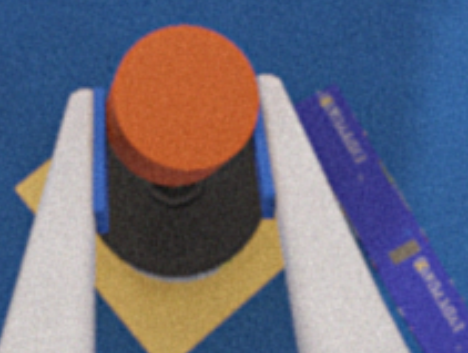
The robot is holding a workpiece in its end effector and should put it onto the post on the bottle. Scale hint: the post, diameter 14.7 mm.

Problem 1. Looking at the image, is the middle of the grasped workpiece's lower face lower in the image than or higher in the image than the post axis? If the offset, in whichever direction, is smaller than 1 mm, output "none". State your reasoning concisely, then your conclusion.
Leading end at (172,118), post at (174,172)
Gap along the axis ≈ 91.4 mm
Pushed straight on, it lands at (180,192)
Its miss has a component of 19.4 px toward the bottom of the picture
Scale that way ≈ 4.26 px/mm
Offset = 19.4 / 4.26 = 4.6 mm
Answer: lower
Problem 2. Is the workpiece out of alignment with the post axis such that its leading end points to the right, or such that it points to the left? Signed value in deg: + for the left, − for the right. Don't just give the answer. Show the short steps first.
Leading end at (172,118)
10 mm back along its center line: (182,103)
If it were straight, that would be at (170,104)
The difference has a component of 12.3 px to the right
At about 7.38 px/mm, that's 12.3 / 7.38 = 1.7 mm
Its upper end leans asin(1.7 / 10) = 10° that way, so its leading end points to the left
Answer: 10
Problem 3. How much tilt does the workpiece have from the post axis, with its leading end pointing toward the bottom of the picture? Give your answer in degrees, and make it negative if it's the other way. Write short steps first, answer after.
Leading end at (172,118)
10 mm back along its center line: (182,103)
If it were straight, that would be at (170,104)
The difference has a component of 2.0 px toward the top of the picture
At about 7.23 px/mm, that's 2.0 / 7.23 = 0.3 mm
Its upper end leans asin(0.3 / 10) = 2° that way, so its leading end points toward the bottom of the picture
Answer: 2
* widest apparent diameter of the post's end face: 63 px
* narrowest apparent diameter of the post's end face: 62 px
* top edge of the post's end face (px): (175,141)
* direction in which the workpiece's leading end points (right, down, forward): [-0.17, 0.23, 0.96]
